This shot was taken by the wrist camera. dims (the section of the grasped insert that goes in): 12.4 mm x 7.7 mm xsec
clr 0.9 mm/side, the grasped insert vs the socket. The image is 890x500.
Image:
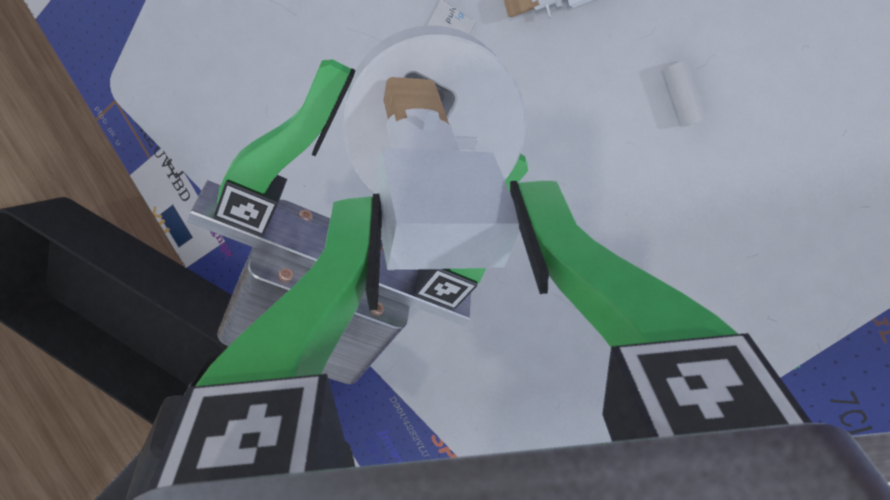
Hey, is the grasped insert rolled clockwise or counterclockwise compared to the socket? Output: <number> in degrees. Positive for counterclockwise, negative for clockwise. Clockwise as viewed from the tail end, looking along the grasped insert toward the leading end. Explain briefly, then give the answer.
Across its leading end, its midline runs from [385, 89] to [431, 92]
Matched to the socket, that would run from [388, 82] to [429, 99]
So it's rolled about 19° counterclockwise
Answer: 19
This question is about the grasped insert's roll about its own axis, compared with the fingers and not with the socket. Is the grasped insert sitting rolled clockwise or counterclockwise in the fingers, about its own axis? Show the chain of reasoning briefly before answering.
Across its leading end, its midline runs from [385, 89] to [431, 92]
Square in the fingers, that would run from [385, 95] to [432, 87]
So it's rolled about 15° clockwise
Answer: Clockwise
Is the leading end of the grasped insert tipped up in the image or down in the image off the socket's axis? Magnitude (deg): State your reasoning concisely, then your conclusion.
Leading end at [408, 91]
50 mm back along its center line: [450, 234]
If it were straight, that would be at [423, 160]
The difference has a component of 80.9 px down in the image
At about 4.97 px/mm, that's 80.9 / 4.97 = 16.3 mm
Its tail end leans asin(16.3 / 50) = 19° that way, so its leading end points up in the image
Answer: Up, 19°
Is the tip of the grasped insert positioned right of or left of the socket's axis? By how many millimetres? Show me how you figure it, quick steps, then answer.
Leading end at [408, 91], socket at [425, 99]
Gap along the axis ≈ 2.0 mm
Pushed straight in, it lands at [408, 89]
Its miss has a component of 17.0 px left
Scale that way ≈ 3.94 px/mm
Offset = 17.0 / 3.94 = 4.3 mm
Answer: Left, 4.3 mm
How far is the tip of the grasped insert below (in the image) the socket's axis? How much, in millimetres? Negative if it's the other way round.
-2.7
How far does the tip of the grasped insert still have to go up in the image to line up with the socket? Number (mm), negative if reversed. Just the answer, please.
-2.7
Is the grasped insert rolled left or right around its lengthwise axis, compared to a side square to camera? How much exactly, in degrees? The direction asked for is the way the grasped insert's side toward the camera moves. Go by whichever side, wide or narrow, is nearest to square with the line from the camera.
Right, 23°
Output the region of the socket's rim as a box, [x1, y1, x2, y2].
[392, 69, 458, 127]
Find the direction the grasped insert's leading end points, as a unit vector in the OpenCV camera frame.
[-0.20, -0.74, 0.65]
